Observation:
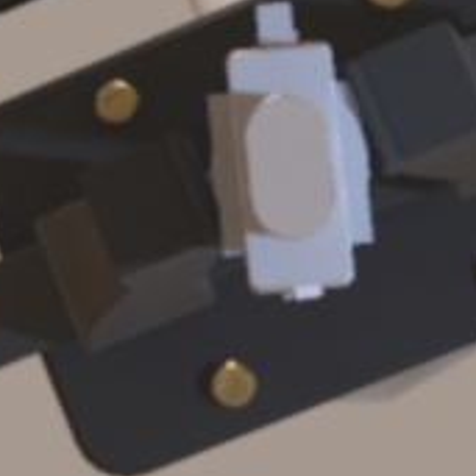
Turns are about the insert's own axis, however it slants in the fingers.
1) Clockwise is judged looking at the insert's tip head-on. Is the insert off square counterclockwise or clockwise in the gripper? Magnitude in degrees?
clockwise, 16.9°

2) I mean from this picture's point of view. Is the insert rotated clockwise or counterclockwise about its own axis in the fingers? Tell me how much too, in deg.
clockwise, 16.9°

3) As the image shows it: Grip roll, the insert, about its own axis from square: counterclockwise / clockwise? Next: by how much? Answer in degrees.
clockwise, 16.9°

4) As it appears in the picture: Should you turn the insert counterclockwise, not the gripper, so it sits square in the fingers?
yes
